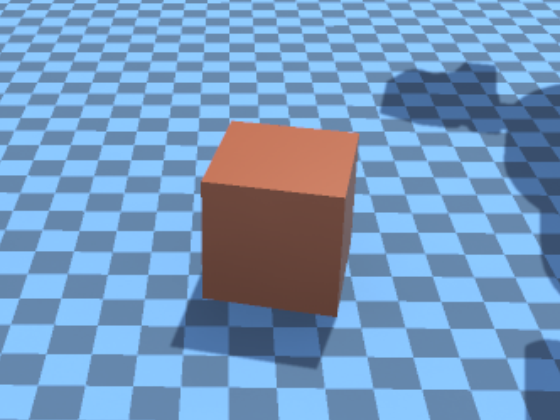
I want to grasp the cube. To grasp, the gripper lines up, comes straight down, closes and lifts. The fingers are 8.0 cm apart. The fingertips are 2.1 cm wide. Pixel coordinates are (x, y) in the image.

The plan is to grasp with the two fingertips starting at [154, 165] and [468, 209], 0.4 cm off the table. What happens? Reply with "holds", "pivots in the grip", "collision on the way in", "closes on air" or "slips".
closes on air
